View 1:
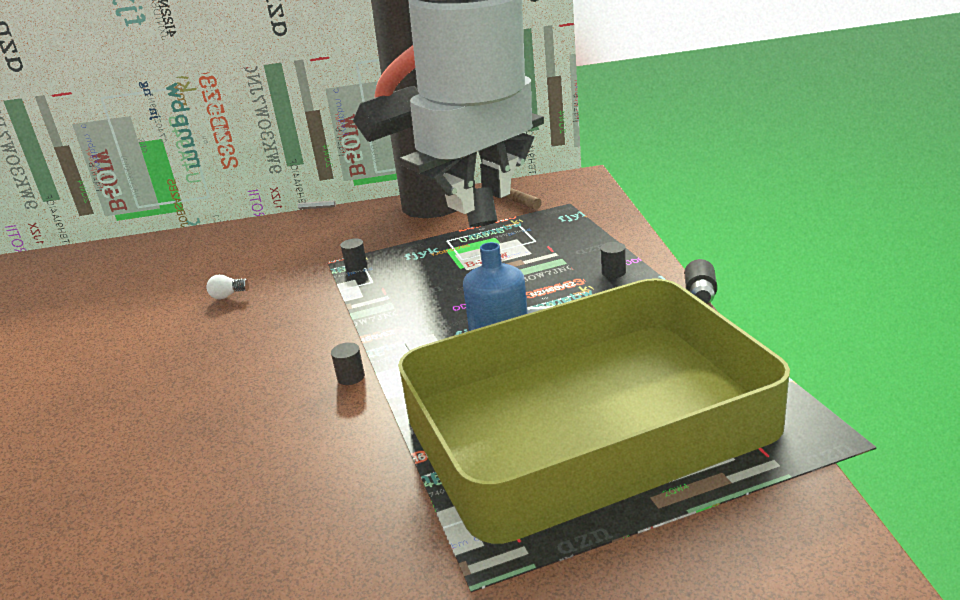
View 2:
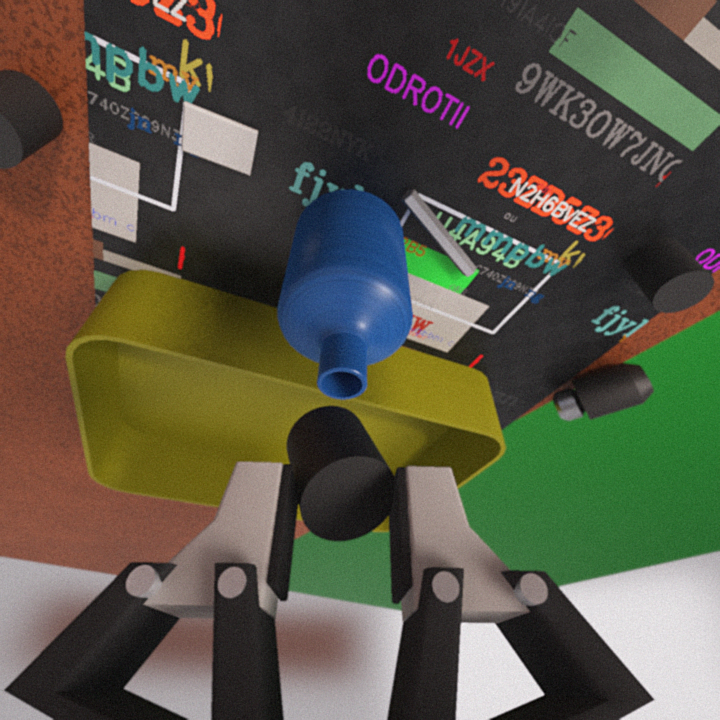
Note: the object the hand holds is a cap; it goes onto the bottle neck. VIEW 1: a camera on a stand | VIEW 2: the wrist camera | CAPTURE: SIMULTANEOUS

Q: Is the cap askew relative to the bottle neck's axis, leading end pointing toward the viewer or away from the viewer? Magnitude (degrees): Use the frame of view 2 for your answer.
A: Away, 29°
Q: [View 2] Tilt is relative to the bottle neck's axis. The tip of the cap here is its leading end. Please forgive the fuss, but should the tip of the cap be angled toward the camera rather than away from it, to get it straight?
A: Yes
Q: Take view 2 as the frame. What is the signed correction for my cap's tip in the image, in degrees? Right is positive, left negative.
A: 15°
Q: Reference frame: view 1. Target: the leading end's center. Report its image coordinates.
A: [483, 224]
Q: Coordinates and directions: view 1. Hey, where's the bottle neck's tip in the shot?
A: [489, 246]
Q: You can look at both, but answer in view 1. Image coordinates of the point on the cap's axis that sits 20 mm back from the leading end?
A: [478, 197]
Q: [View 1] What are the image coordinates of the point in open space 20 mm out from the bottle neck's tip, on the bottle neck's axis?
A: [487, 222]
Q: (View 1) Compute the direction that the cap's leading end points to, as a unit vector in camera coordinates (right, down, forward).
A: [0.19, 0.98, -0.05]
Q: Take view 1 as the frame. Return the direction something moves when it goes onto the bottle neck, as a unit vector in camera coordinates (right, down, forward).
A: [0.11, 0.87, 0.49]
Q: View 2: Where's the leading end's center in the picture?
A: [326, 441]
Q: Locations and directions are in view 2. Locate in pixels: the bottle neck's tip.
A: [342, 384]
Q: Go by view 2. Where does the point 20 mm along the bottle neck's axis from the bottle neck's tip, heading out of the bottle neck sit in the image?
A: [339, 442]
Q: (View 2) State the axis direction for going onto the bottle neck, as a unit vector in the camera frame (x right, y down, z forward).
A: [0.01, -0.74, 0.68]
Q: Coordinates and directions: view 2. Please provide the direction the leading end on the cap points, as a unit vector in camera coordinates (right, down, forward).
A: [-0.28, -0.32, 0.90]
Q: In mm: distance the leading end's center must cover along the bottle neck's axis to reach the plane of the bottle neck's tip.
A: 19.7 mm
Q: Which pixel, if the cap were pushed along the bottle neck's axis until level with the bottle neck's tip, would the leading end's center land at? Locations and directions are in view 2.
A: [330, 384]
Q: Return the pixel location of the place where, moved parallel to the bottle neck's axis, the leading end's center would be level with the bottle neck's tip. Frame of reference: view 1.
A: [486, 248]
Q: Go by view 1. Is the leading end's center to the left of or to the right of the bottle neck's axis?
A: Left
